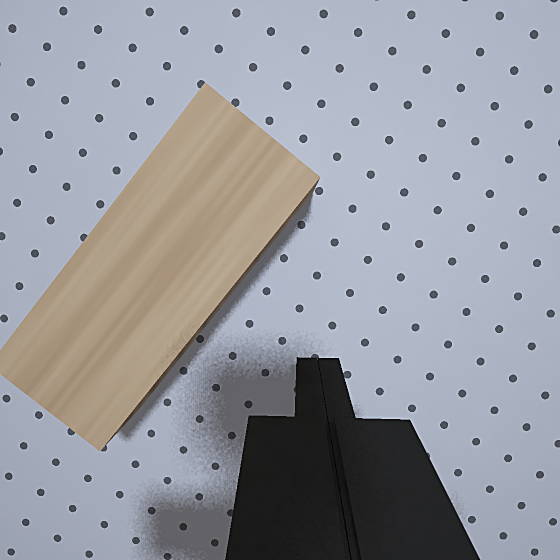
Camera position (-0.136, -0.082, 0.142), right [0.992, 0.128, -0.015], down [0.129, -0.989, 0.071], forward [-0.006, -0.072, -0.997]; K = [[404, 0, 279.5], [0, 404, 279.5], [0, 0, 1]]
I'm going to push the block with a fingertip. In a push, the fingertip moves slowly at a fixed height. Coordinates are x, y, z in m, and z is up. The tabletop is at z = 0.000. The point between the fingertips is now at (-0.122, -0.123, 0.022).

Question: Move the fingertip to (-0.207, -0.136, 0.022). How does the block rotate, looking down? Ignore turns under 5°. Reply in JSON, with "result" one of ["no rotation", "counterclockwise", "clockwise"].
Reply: {"result": "clockwise"}
